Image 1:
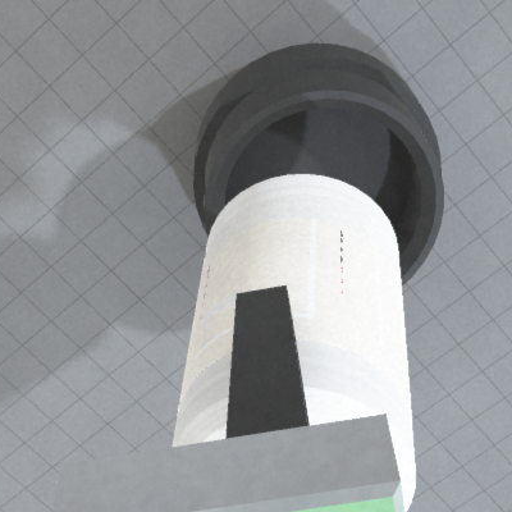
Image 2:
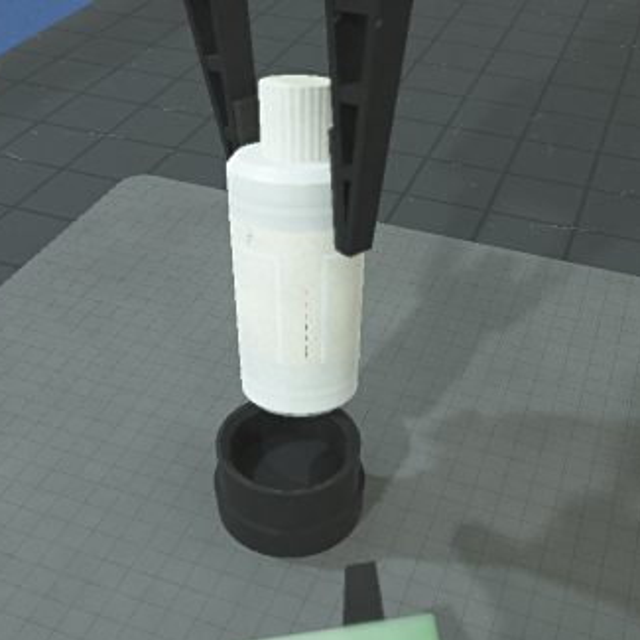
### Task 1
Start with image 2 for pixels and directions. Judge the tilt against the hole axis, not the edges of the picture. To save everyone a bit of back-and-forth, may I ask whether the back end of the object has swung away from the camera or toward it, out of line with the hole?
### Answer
Away
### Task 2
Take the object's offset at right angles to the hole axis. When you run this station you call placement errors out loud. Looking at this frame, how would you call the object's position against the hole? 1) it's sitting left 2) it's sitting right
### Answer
2
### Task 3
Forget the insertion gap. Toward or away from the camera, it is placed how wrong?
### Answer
Too far away from the camera
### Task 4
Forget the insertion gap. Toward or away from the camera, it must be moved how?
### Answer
Toward the camera
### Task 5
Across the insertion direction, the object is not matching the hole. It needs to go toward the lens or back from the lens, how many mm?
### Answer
Toward the lens, 3.7 mm.
